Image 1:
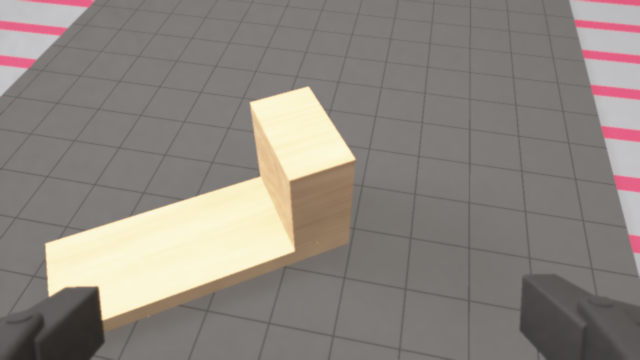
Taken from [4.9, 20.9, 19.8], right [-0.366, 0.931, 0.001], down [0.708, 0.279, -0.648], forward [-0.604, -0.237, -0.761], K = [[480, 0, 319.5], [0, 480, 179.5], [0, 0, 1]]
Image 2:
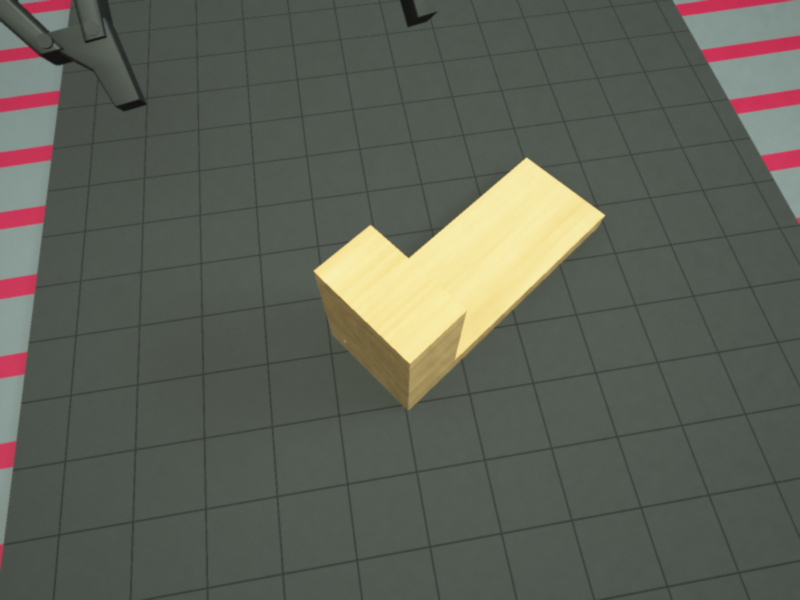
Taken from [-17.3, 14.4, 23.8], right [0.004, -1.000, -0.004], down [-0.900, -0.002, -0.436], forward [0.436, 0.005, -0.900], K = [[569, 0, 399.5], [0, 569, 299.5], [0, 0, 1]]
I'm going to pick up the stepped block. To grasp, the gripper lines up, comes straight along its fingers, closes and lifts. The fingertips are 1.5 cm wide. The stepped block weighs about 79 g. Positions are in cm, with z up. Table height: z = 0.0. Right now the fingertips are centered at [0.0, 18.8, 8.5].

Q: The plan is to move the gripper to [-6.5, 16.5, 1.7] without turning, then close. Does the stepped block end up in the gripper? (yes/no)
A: no

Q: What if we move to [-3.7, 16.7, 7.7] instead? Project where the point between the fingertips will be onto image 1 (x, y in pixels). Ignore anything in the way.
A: [294, 196]

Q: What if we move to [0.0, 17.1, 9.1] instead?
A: [247, 274]

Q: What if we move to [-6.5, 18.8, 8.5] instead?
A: [386, 139]
